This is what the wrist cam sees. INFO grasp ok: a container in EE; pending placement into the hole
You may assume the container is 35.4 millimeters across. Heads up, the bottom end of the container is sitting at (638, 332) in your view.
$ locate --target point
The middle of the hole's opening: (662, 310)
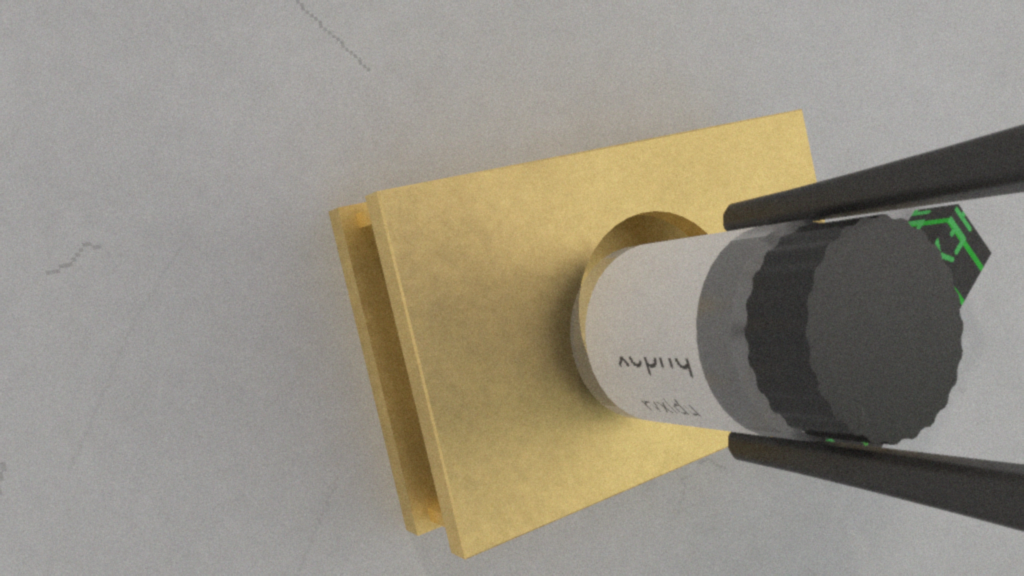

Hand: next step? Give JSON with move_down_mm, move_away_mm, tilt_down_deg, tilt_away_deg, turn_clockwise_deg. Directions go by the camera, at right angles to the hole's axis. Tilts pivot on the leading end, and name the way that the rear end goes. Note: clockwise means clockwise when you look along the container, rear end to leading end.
{"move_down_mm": -4.4, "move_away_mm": 9.3, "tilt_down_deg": 0, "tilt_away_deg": 0, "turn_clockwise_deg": 0}
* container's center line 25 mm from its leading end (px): (720, 331)
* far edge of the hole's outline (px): (738, 308)
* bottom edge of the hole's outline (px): (666, 410)
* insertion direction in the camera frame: [-0.48, 0.05, 0.88]
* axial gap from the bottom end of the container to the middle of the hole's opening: 3 mm
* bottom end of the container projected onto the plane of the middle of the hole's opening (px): (628, 332)
